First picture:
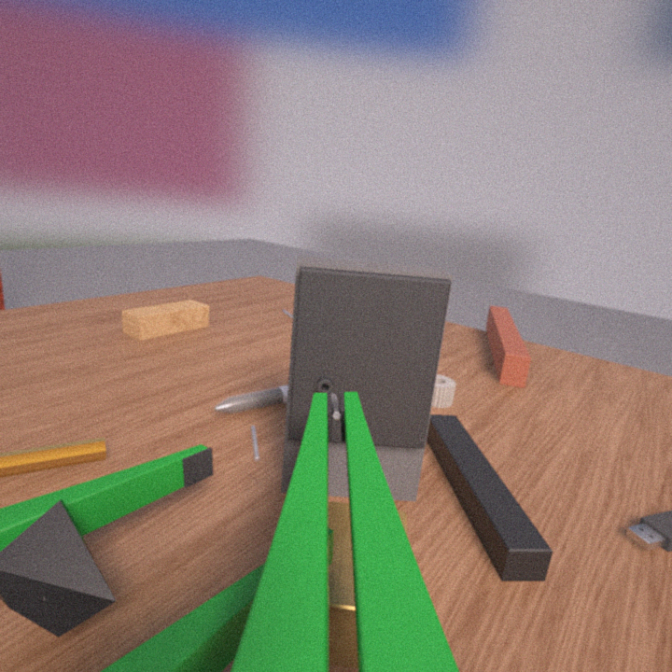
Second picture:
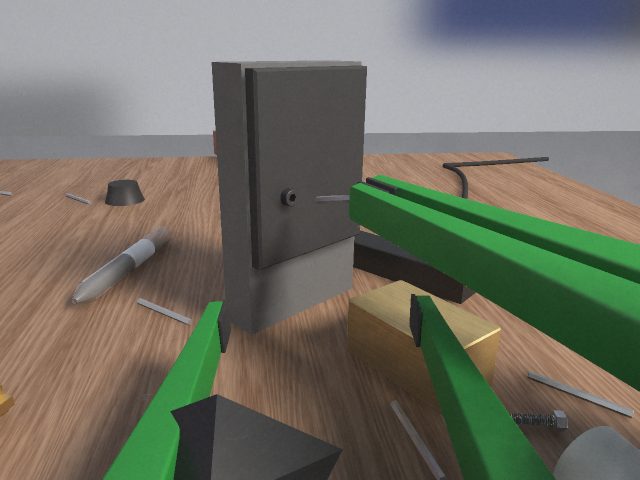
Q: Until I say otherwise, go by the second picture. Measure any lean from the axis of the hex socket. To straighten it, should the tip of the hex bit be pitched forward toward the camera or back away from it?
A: The tip should be pitched forward toward the camera.
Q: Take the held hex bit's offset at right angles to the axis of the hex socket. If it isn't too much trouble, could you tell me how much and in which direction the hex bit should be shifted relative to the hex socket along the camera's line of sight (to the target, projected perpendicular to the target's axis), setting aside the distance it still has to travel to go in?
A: 3 mm toward the camera
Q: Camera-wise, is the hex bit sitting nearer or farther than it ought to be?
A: farther
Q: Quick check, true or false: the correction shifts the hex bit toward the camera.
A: True
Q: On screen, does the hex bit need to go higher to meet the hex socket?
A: No
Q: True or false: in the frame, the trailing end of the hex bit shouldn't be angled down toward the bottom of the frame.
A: False
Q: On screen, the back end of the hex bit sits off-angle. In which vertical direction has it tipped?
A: Up
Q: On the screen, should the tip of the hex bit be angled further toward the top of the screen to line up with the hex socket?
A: Yes
